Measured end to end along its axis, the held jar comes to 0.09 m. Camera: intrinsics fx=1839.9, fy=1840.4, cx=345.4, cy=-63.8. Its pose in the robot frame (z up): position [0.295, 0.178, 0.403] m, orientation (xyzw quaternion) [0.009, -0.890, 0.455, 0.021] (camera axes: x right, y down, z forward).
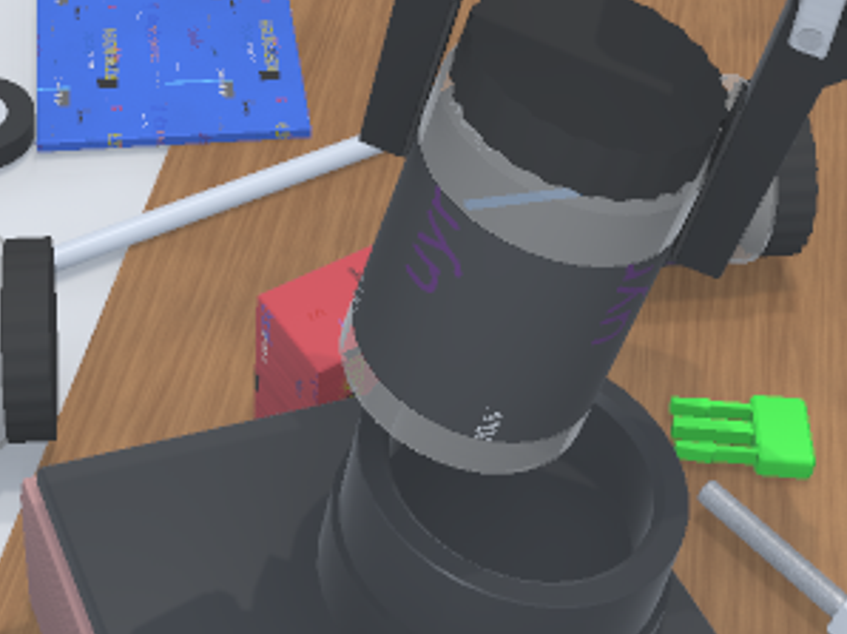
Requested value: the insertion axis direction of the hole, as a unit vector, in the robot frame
[0.13, 0.06, -0.99]

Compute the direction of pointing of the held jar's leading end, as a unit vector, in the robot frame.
[0.22, 0.04, -0.98]

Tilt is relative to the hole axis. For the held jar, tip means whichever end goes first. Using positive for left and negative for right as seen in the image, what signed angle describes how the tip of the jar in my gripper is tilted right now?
5°

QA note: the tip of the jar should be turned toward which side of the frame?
Right

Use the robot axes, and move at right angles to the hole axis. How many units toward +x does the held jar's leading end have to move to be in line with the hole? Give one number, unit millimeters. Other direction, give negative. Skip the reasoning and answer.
-16

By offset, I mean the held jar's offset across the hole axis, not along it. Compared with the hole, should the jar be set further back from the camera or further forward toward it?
Further forward

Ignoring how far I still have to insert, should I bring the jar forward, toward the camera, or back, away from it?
I should bring it forward.
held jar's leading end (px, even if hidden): (460, 375)
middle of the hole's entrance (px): (523, 462)
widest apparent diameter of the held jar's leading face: 239 px
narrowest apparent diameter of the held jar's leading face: 165 px
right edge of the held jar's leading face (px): (570, 422)
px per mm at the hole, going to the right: 4.7
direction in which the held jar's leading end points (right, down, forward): [-0.26, 0.80, 0.53]
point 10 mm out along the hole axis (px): (534, 430)

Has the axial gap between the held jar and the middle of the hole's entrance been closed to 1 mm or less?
no
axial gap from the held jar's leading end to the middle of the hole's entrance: 11 mm
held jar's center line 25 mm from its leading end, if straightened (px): (485, 292)
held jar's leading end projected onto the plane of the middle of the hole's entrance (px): (449, 411)
